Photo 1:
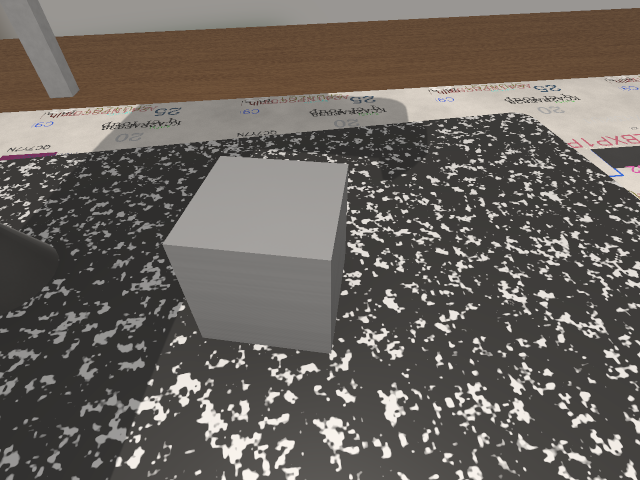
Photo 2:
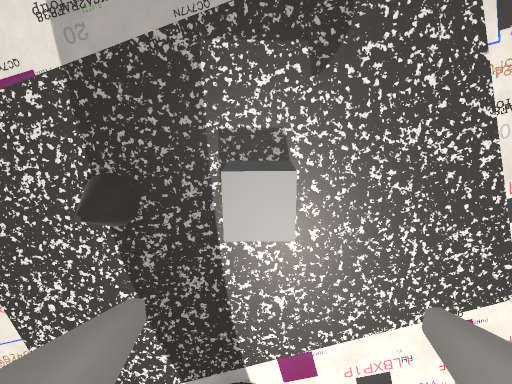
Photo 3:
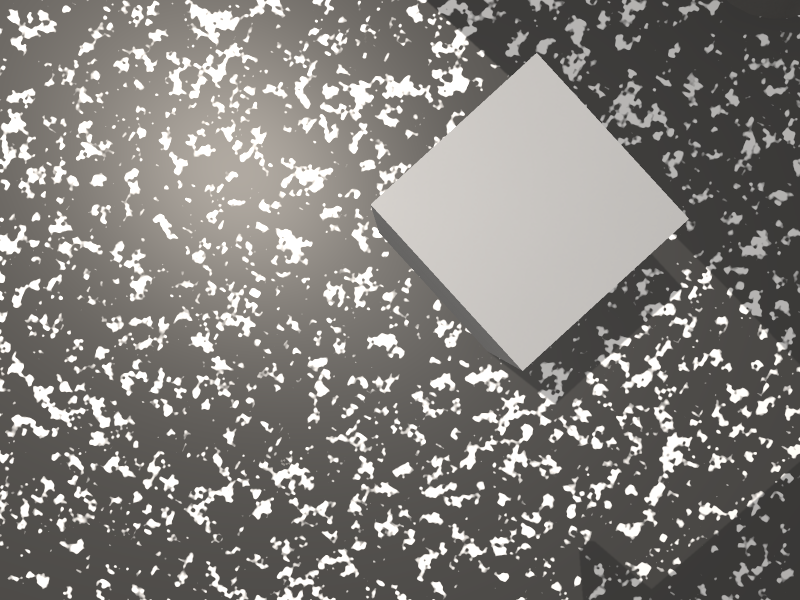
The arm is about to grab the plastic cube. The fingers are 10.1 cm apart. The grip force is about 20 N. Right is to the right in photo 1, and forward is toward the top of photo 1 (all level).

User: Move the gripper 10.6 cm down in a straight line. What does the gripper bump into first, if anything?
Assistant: Nothing
